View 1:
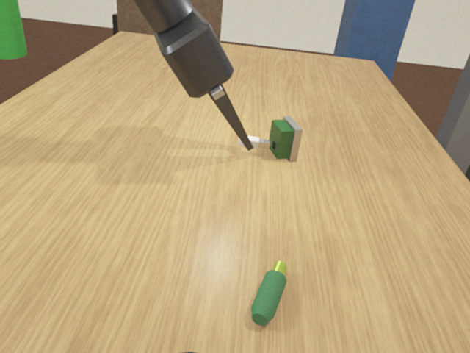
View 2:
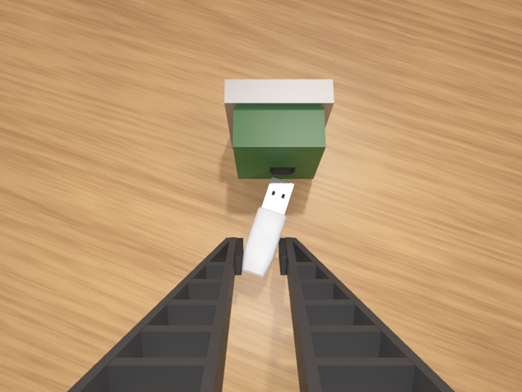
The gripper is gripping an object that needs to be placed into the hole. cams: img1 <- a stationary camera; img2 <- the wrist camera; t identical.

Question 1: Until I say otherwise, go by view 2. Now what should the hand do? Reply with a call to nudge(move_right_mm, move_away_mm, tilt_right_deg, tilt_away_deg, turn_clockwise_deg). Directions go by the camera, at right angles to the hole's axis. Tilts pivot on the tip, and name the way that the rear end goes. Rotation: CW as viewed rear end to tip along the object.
nudge(-0.1, 1.5, 18, 2, 0)
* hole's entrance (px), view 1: (274, 145)
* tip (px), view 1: (269, 144)
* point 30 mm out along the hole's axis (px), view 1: (247, 146)
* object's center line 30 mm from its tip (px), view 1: (241, 141)
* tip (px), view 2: (282, 183)
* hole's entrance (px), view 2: (282, 171)
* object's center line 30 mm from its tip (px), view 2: (255, 263)
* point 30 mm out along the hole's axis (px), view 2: (283, 253)
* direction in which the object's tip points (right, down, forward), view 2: [0.32, -0.91, 0.27]
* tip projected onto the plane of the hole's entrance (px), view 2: (282, 169)
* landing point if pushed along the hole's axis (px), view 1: (274, 144)
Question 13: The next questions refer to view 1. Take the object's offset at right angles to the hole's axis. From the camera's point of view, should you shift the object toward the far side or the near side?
The far side
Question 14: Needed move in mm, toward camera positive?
-0.7 mm
